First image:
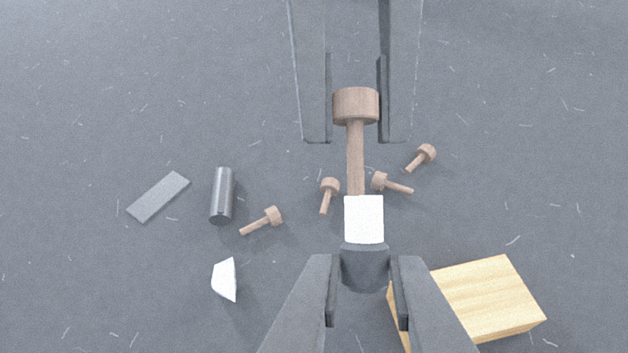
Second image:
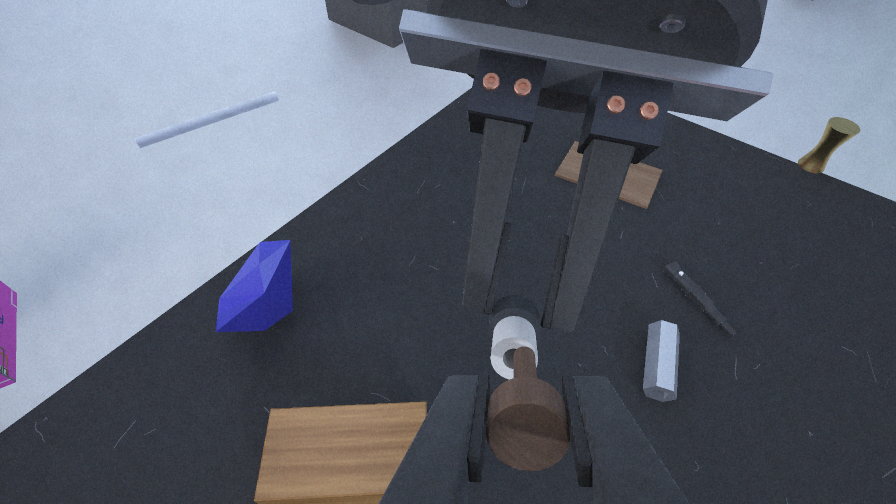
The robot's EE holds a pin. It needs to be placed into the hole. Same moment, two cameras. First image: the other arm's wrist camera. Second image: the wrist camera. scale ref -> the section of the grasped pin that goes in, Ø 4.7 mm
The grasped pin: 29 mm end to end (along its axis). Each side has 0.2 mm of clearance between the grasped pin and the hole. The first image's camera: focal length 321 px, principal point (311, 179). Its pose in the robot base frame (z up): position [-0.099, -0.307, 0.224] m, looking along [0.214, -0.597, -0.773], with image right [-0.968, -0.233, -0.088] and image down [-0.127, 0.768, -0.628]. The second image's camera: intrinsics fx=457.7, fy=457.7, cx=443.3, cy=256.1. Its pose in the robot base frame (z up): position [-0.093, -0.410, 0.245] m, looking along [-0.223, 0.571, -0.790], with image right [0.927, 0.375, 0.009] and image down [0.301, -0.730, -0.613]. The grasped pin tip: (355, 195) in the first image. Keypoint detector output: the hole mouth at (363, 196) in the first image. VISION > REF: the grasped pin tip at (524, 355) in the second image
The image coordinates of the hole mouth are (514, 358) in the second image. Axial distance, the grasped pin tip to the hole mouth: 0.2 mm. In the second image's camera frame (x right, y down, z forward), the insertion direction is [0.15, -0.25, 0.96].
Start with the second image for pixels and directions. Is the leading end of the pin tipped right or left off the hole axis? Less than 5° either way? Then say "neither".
neither

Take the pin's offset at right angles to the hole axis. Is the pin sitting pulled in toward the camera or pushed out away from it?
Pulled in toward the camera, 0.9 mm.

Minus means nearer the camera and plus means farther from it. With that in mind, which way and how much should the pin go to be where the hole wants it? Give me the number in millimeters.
+0.9 mm
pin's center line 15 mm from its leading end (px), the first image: (354, 142)
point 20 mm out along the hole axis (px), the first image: (361, 126)
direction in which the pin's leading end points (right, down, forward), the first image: [0.02, 1.00, -0.04]
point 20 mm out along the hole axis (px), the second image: (513, 409)
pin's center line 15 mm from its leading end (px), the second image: (525, 391)
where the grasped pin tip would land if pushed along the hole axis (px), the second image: (524, 355)
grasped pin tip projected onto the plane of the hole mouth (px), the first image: (355, 196)
